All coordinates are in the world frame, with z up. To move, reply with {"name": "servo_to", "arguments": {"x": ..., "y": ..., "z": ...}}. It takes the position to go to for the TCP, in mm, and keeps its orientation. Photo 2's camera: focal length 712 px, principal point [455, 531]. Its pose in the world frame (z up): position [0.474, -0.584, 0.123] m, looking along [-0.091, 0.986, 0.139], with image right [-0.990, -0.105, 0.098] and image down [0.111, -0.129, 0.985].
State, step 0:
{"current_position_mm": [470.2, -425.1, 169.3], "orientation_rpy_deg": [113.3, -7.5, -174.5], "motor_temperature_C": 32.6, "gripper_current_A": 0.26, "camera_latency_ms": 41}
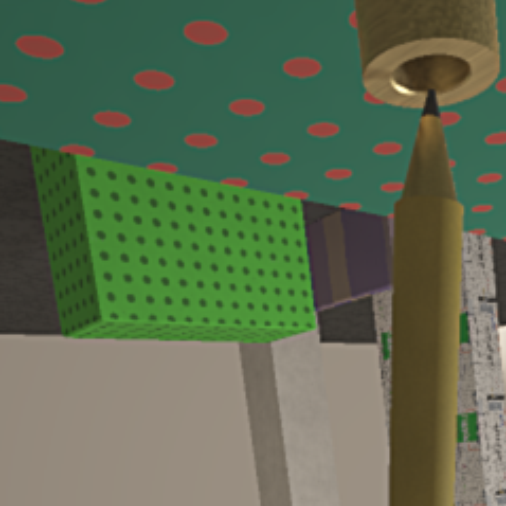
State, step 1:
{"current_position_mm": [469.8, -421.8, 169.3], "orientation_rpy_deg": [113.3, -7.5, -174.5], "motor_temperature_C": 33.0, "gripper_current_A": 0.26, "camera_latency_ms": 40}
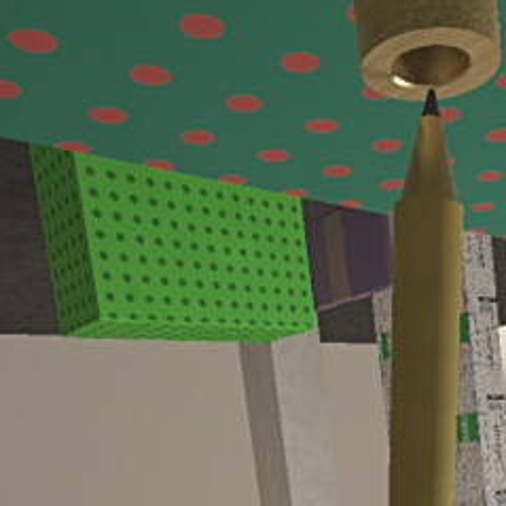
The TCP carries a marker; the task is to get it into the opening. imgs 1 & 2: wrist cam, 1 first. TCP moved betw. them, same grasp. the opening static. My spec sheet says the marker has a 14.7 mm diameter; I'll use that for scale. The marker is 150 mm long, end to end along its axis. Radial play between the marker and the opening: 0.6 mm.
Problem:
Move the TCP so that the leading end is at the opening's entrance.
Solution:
{"name": "servo_to", "arguments": {"x": 470.1, "y": -426.3, "z": 167.1}}
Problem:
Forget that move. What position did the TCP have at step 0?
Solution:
[470.2, -425.1, 169.3]
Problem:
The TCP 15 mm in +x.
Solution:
{"name": "servo_to", "arguments": {"x": 484.8, "y": -421.8, "z": 169.3}}
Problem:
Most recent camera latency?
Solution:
40 ms
